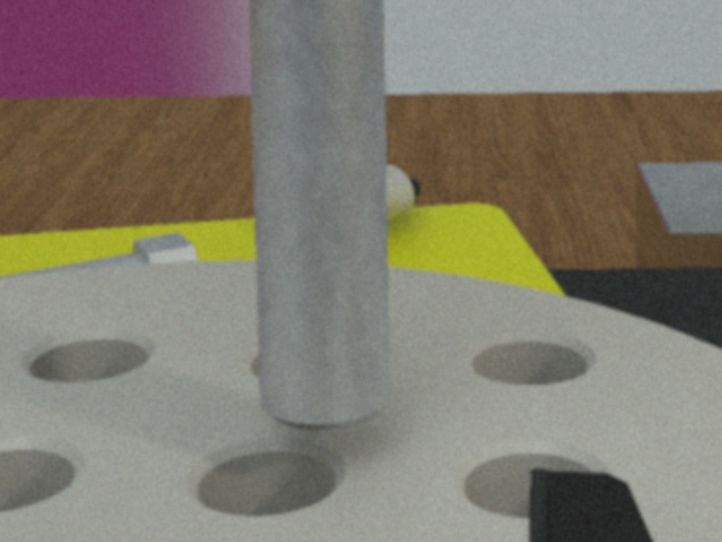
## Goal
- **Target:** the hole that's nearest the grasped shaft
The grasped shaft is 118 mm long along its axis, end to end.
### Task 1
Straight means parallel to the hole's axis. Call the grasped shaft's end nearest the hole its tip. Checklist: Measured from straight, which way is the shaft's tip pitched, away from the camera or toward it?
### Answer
The tip is pitched 3° toward the camera.
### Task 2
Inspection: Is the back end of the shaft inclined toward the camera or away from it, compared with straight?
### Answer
The back end is inclined 3° away from the camera.
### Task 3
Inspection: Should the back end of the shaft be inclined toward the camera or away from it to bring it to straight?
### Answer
The back end should be inclined 3° toward the camera.
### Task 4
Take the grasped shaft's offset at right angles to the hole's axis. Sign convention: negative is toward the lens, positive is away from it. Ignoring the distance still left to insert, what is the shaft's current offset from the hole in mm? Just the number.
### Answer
6.9
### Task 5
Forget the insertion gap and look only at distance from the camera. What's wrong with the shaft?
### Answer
Too far from the camera.
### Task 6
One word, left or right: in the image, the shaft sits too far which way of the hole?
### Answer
right
